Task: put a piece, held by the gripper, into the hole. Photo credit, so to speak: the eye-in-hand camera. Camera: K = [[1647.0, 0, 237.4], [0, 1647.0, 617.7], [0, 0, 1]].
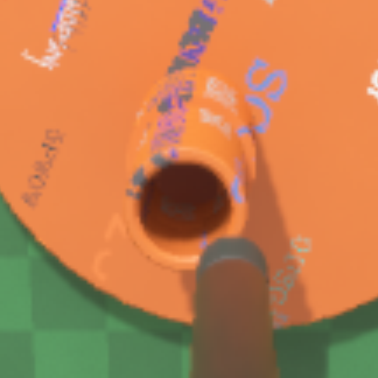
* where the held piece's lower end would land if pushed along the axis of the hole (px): (232, 199)
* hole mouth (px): (185, 211)

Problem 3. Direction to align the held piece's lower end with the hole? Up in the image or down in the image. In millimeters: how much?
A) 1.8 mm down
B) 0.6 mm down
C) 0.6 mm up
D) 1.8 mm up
A

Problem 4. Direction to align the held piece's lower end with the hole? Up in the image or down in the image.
down
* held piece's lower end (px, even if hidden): (232, 269)
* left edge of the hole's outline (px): (138, 211)

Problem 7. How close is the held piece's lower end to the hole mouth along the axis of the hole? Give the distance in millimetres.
Can't tell exactly from nearly end-on: probably 28 to 55 mm. A side view would help.

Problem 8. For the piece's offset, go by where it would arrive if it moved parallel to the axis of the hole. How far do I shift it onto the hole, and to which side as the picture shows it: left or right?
7.4 mm to the left
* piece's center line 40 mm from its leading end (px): (233, 356)
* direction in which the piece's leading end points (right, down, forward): [-0.01, -0.43, 0.90]

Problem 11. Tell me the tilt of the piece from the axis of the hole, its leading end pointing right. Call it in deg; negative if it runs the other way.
0
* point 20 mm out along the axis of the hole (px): (181, 240)
